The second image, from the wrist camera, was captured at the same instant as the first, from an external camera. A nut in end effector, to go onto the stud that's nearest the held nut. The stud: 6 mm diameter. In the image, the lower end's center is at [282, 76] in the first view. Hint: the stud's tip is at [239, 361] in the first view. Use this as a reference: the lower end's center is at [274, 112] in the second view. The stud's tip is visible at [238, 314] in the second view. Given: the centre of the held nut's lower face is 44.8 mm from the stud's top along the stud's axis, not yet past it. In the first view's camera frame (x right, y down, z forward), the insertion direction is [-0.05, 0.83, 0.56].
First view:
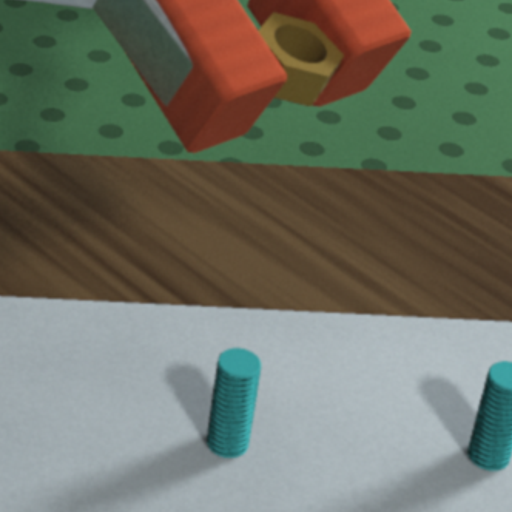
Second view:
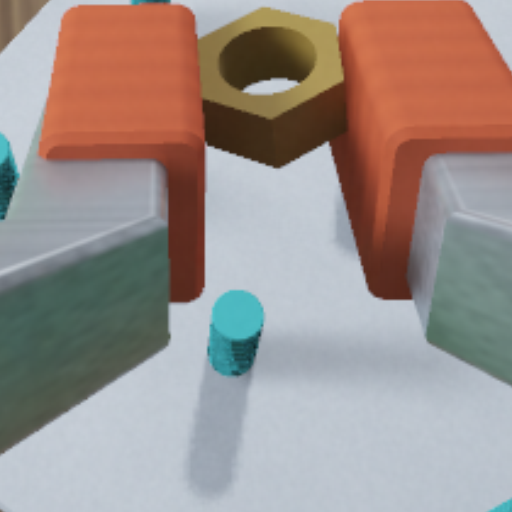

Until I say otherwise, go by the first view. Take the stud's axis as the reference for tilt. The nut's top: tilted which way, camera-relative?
Toward the camera.

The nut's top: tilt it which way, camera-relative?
Away from the camera.

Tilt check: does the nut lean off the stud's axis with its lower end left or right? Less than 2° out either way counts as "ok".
Left

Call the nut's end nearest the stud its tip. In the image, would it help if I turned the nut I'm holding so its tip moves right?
Yes
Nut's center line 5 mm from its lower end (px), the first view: [300, 44]
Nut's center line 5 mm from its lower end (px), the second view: [266, 60]
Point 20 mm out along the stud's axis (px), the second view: [250, 245]
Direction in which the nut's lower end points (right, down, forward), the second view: [0.17, 0.72, 0.67]
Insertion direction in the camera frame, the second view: [0.00, 0.53, 0.85]
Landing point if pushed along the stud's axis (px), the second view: [238, 314]
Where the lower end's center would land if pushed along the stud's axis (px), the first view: [239, 361]

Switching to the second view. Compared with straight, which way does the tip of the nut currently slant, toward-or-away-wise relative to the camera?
Toward the camera

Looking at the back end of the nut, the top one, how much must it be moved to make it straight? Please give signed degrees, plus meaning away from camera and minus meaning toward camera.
-13°
